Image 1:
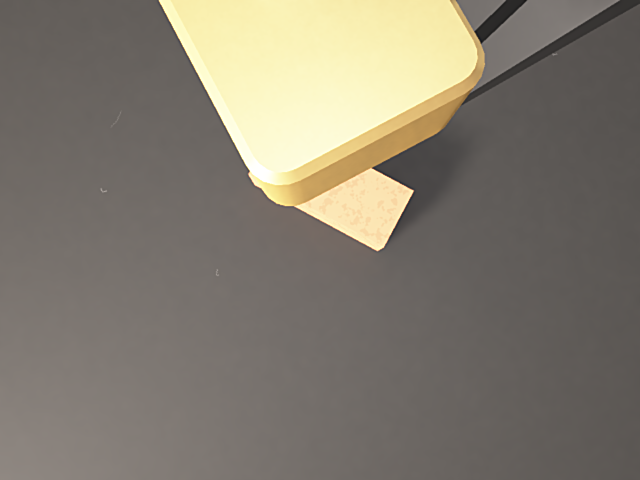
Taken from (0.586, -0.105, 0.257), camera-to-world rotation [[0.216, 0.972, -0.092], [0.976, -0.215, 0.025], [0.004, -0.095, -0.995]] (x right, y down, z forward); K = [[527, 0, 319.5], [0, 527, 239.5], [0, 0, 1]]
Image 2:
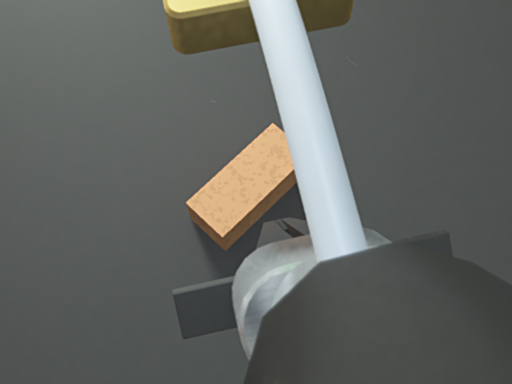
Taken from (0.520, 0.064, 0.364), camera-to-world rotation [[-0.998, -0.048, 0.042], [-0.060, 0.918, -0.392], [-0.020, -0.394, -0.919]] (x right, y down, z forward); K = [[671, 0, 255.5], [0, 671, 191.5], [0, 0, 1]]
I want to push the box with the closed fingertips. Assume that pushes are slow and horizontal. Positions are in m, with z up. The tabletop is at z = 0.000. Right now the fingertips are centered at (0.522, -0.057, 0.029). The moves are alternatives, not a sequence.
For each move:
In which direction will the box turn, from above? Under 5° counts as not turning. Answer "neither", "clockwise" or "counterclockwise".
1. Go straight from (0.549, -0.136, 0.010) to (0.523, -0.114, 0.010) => clockwise
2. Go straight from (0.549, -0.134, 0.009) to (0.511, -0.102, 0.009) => clockwise
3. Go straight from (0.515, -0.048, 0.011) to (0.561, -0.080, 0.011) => clockwise
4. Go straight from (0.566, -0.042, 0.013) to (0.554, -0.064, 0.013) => neither
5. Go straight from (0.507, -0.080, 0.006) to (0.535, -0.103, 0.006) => counterclockwise
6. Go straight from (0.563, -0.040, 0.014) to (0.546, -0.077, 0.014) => neither
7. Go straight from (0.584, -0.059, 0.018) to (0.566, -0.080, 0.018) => clockwise
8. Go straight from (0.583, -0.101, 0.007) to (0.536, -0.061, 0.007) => counterclockwise
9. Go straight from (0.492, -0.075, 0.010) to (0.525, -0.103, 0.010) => counterclockwise
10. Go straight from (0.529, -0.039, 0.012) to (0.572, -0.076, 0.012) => clockwise
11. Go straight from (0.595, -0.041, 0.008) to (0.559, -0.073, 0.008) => neither
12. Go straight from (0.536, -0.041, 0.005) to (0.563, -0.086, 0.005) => clockwise
